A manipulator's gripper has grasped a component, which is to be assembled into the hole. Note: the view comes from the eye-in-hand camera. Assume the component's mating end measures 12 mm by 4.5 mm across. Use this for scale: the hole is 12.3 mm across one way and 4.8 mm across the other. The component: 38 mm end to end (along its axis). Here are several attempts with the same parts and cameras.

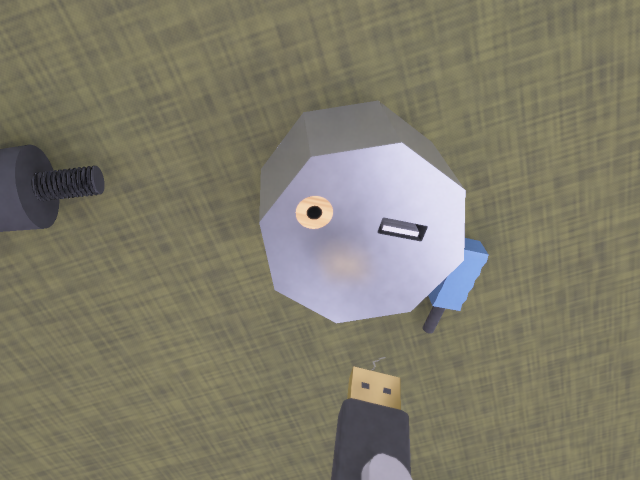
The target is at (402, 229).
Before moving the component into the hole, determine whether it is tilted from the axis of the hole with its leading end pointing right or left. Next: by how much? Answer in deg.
right, 10 deg
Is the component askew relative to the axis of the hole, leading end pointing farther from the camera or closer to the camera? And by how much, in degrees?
farther, 6 deg
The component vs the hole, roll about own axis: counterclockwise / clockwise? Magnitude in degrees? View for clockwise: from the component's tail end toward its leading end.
counterclockwise, 3 deg
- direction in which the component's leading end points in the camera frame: [0.12, -0.49, 0.86]
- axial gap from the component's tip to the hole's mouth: 21 mm

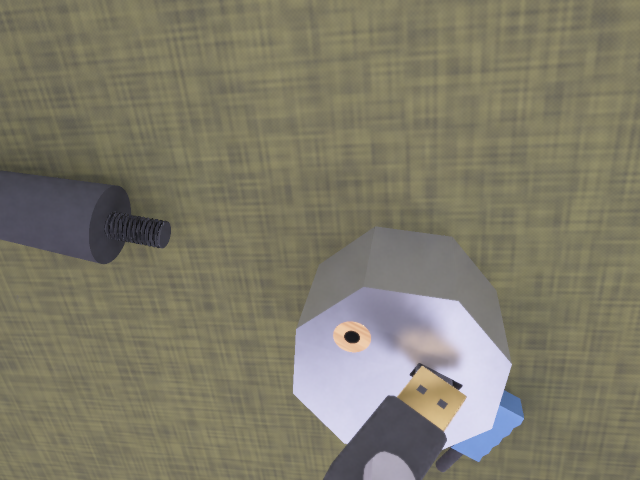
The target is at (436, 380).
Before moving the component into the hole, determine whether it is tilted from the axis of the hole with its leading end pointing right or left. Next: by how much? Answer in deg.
right, 30 deg
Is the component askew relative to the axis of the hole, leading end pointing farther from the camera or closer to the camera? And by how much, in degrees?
closer, 7 deg
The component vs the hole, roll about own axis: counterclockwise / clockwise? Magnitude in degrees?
counterclockwise, 15 deg
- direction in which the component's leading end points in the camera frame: [0.63, -0.50, 0.59]
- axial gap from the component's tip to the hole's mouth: 4 mm
